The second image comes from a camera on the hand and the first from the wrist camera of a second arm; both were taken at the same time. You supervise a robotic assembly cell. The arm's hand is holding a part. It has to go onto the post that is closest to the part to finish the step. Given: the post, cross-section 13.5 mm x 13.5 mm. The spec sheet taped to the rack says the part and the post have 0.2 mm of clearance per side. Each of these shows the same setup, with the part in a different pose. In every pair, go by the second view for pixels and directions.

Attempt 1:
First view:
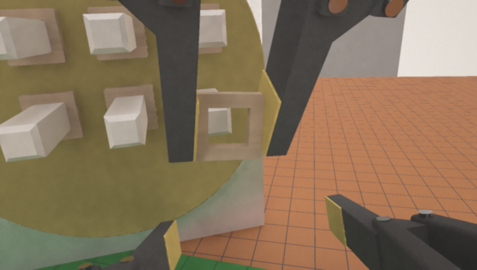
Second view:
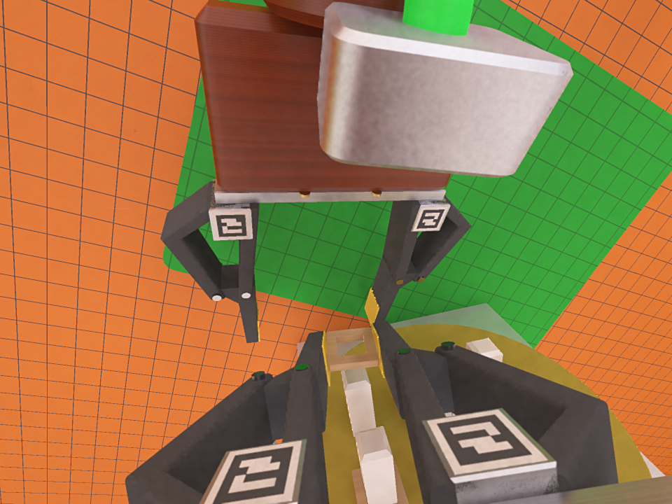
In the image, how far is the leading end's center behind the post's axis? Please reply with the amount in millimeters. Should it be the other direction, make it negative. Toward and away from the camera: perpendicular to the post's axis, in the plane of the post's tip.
-5.3
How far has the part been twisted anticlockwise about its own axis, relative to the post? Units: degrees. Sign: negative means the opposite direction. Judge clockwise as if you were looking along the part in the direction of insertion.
-5
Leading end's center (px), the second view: (351, 351)
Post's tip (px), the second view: (354, 375)

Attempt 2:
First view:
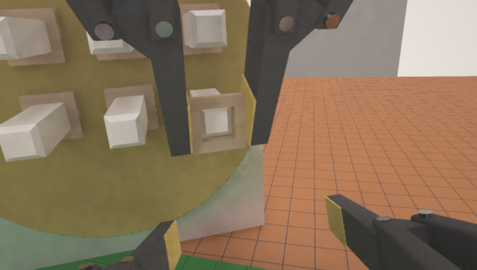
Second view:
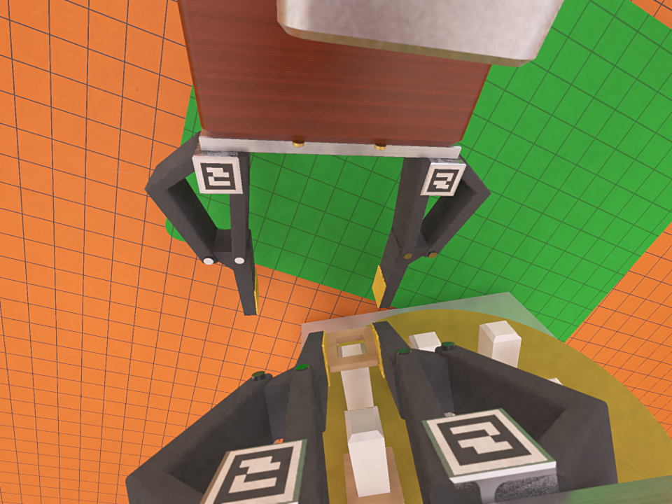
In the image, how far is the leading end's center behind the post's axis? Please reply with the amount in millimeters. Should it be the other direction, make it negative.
0.0
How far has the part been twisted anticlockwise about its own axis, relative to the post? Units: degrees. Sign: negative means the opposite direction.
0
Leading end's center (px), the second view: (351, 351)
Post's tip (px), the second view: (351, 351)

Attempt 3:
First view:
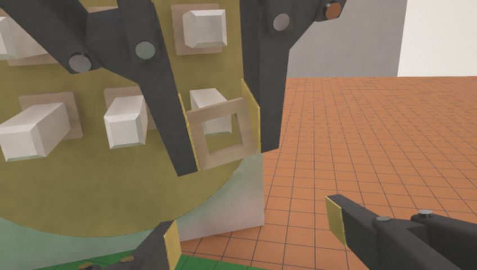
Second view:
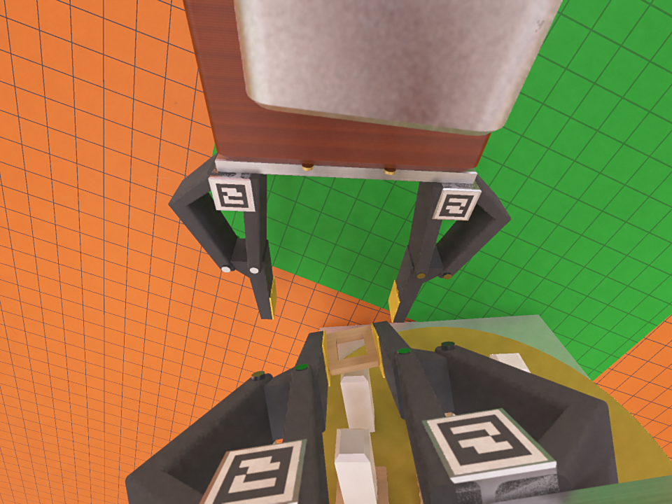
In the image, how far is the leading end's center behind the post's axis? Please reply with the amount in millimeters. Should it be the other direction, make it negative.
1.6
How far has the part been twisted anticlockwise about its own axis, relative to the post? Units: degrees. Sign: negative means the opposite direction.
8
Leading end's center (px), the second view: (352, 352)
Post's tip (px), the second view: (354, 368)

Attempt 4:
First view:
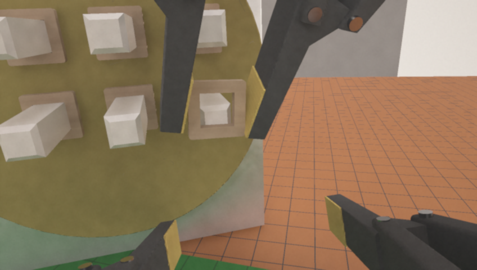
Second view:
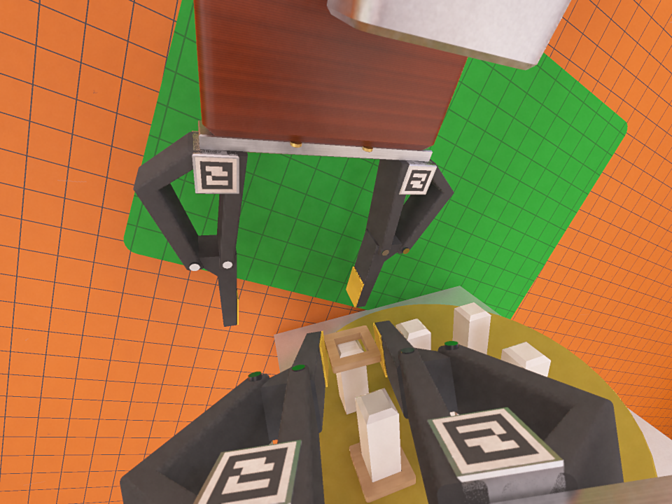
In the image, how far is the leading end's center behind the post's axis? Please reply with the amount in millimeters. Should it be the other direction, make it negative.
-6.0
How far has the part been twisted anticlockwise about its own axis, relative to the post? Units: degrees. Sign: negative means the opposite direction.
-4
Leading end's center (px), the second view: (351, 351)
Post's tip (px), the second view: (347, 344)

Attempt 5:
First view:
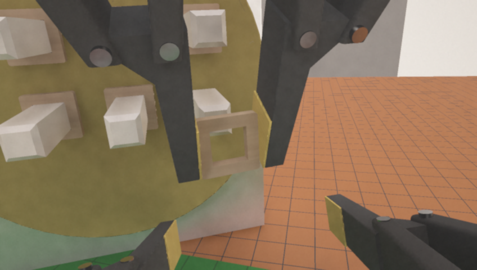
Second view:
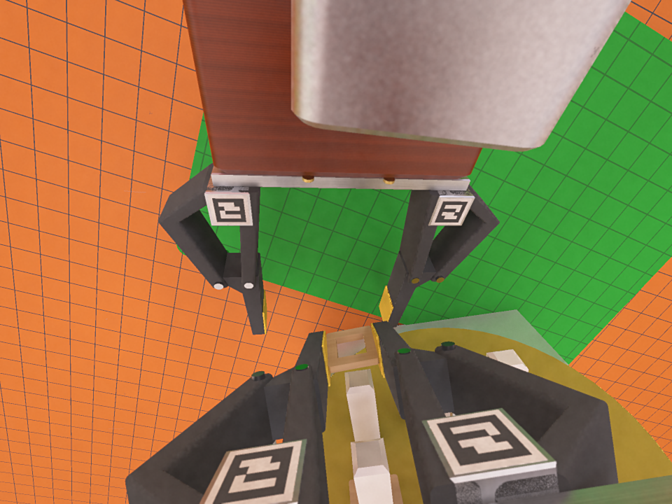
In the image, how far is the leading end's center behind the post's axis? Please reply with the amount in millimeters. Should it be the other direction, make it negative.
4.7
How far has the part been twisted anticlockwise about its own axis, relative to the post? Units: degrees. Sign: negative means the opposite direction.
1
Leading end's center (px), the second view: (351, 351)
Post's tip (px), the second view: (358, 378)
